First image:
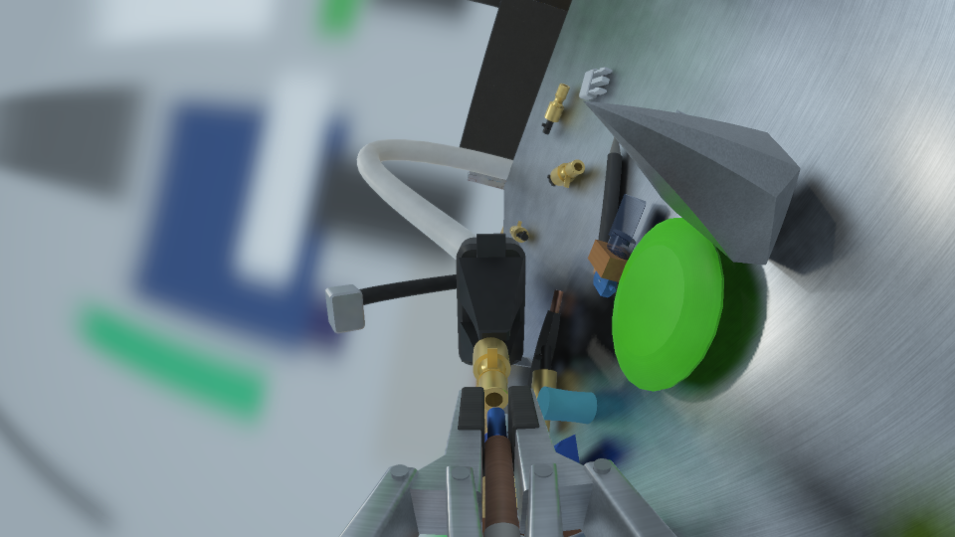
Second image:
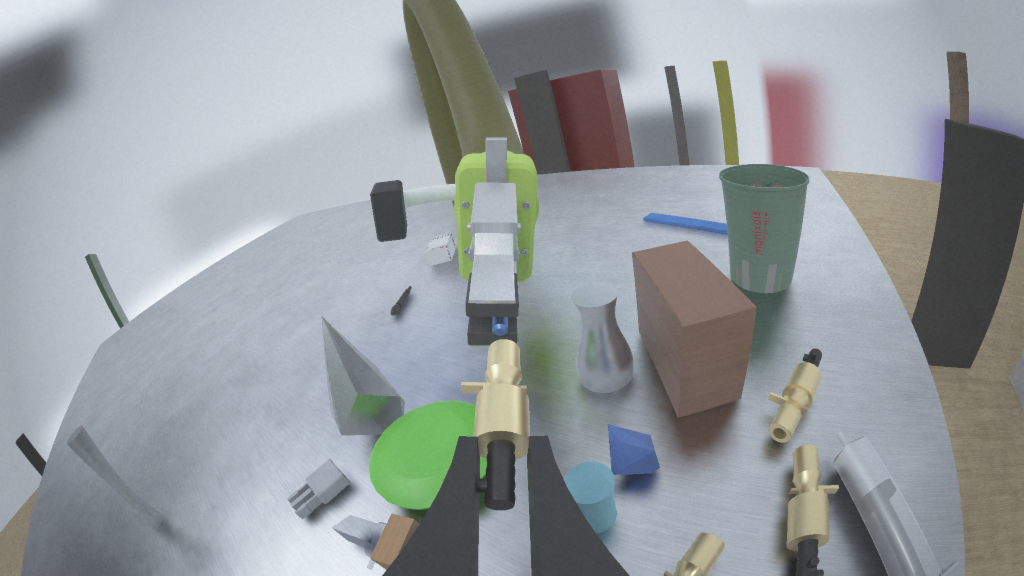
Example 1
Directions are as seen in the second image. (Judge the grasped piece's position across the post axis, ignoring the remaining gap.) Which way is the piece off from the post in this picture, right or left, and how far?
Right, 1.7 mm
